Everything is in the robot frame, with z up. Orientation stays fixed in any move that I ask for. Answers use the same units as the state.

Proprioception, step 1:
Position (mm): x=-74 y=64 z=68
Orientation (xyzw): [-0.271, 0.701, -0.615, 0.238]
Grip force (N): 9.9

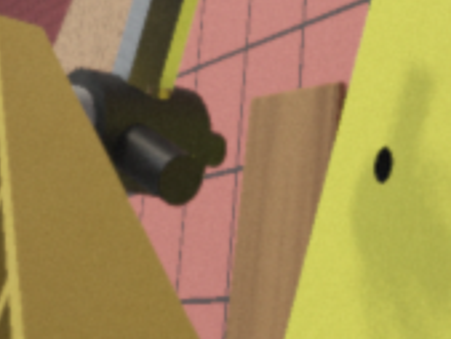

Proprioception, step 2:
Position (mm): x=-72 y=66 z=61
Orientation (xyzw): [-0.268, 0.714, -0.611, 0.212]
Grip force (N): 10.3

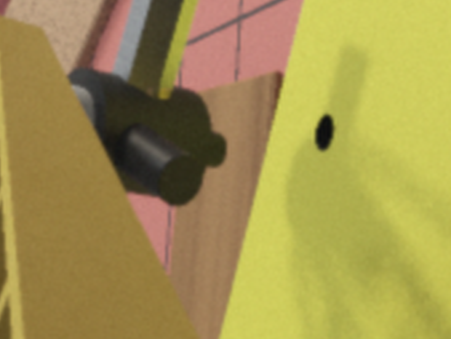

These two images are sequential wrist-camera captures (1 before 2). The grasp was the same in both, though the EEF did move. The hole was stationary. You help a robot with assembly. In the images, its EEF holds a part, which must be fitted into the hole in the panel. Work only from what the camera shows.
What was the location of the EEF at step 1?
x=-74 y=64 z=68
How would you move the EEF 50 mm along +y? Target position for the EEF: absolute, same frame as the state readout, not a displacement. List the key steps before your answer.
Now at x=-72 y=66 z=61
Move by x=0 y=50 z=0
x: -72 + 0 = -72
y: 66 + 50 = 116
z: 61 + 0 = 61
=> x=-72 y=116 z=61
